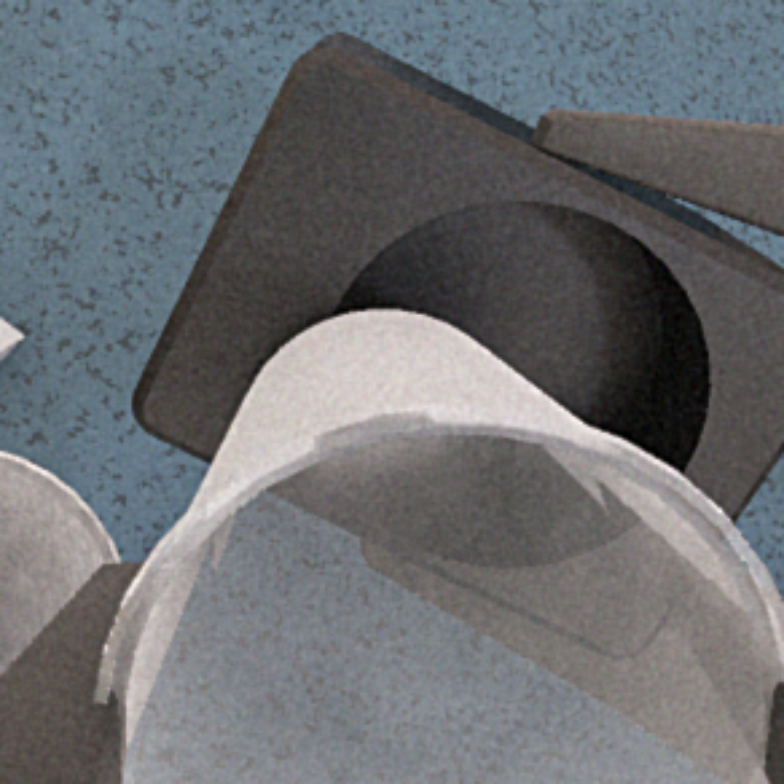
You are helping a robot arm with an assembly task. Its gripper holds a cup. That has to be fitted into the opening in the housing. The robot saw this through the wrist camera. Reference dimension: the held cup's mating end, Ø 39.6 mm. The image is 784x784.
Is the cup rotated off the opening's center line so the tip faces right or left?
left
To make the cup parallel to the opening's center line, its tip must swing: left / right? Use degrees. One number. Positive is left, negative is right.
-5
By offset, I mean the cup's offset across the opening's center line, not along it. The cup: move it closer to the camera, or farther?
Closer
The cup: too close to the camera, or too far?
Too far
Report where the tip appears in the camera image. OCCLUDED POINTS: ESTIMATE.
(379, 446)
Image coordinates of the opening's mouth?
(509, 392)
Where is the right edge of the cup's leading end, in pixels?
(520, 419)
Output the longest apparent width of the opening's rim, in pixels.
395
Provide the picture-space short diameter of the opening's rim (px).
364
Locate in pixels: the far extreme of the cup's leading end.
(404, 572)
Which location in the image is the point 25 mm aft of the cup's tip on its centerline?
(399, 533)
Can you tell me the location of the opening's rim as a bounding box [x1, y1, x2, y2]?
[316, 201, 709, 566]
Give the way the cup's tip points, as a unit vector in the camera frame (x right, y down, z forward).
[-0.01, -0.25, 0.97]
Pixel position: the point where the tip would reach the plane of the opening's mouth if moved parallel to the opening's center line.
(379, 440)
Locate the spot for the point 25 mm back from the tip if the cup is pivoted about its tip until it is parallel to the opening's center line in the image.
(381, 534)
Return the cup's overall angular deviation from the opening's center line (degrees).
5
